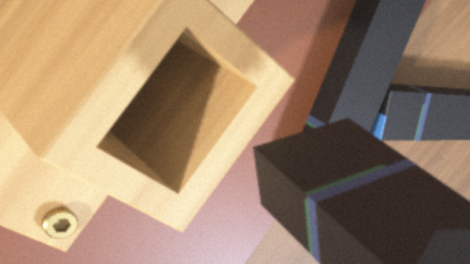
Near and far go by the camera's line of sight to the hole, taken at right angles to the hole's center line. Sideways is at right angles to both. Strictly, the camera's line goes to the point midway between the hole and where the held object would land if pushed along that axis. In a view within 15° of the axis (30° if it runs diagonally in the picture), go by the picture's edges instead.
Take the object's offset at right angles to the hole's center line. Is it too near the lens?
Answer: No
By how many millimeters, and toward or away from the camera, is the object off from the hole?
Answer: 13.7 mm away from the camera.
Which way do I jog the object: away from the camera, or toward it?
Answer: toward
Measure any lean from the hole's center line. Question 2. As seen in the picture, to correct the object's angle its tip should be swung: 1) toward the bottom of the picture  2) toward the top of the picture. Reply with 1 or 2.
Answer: 1
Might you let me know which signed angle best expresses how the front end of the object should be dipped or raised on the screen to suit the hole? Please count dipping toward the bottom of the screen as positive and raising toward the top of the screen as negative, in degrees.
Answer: +4°
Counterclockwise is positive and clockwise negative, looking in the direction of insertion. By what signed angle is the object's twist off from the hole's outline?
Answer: -40°
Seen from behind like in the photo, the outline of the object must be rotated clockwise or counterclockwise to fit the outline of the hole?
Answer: counterclockwise
